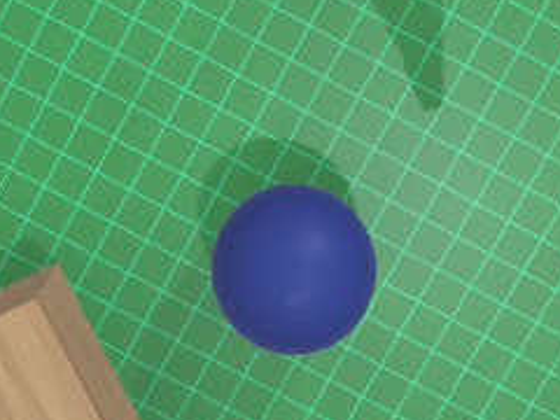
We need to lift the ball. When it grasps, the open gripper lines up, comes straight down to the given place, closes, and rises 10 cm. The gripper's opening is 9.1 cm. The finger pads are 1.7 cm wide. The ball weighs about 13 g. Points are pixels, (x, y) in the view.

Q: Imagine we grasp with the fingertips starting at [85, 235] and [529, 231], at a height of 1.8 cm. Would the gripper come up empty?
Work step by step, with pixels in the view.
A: Way in: clear.
The fingers overlap it by 1.6 cm from their tips.
Width at the pads: 3.3 cm
Once gripped, the pads press on it about 10° from head-on.
Weight: about 13 g
Center of mass: [293, 267], 0.8 cm horizontally from the middle of where it's gripped
The pads can hold that.
Answer: No.
